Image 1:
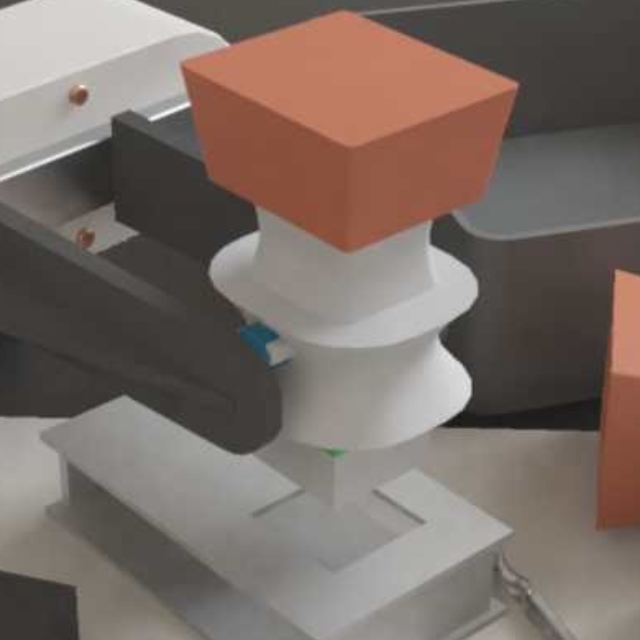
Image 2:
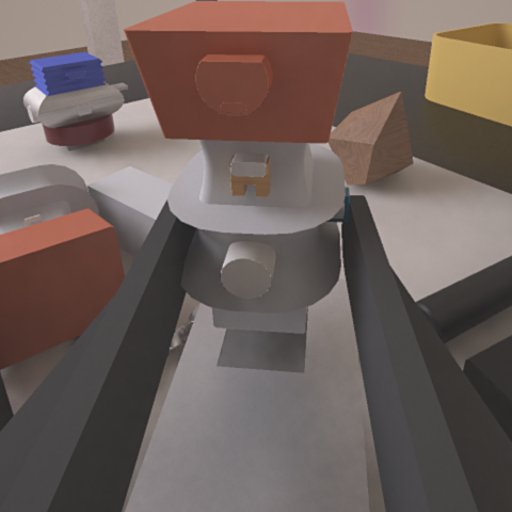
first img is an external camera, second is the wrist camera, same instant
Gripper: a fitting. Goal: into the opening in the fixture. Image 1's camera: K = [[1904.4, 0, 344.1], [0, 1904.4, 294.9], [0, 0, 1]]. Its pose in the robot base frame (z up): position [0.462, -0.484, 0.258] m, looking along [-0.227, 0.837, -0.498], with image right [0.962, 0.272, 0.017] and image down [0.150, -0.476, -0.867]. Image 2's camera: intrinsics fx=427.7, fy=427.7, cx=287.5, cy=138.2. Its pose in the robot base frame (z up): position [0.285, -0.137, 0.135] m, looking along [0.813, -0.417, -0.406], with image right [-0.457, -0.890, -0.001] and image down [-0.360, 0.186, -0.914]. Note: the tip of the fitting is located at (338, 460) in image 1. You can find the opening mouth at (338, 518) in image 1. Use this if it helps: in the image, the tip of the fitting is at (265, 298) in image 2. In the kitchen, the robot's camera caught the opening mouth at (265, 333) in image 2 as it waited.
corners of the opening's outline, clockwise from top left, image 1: (249, 514), (342, 467), (427, 522), (333, 573)
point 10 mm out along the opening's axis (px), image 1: (338, 478)
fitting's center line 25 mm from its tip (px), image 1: (341, 355)
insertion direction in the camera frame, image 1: [-0.02, 0.87, 0.50]
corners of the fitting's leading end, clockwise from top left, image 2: (234, 269), (307, 273), (303, 333), (216, 327)
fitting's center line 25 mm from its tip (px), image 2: (263, 231)
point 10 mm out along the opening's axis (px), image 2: (265, 309)
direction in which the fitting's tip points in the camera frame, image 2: [0.01, 0.91, 0.41]
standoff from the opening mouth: 15 mm
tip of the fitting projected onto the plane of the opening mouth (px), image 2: (266, 333)
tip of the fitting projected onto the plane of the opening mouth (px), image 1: (337, 518)
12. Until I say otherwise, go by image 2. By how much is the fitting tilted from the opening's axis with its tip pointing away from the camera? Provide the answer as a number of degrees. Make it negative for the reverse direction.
0
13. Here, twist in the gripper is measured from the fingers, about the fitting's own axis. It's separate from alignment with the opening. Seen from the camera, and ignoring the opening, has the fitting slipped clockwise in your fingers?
Yes
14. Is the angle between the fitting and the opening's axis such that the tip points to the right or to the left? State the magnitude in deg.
0 degrees
